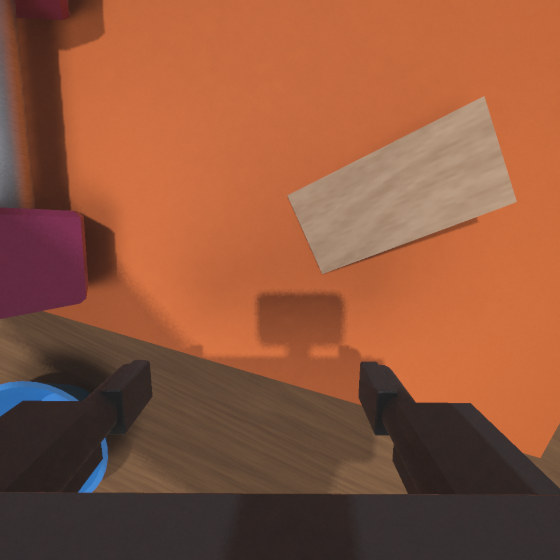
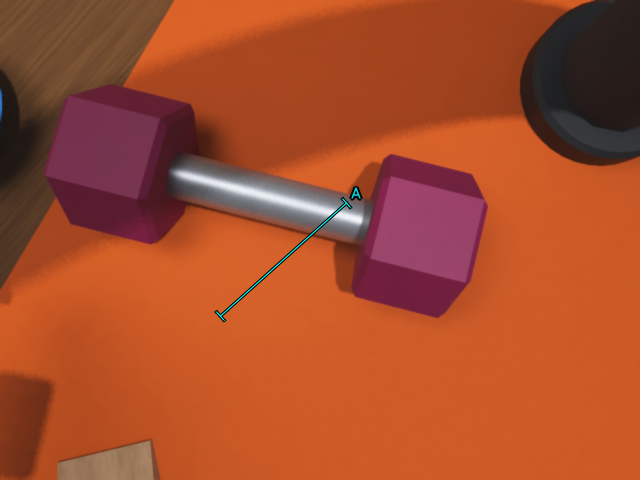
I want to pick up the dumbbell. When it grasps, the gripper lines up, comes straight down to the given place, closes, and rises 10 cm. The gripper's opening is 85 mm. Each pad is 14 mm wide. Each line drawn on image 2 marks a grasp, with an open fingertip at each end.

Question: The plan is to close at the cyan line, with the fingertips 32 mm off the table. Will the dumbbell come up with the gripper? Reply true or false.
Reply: false

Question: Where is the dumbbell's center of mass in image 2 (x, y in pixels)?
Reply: [271, 199]
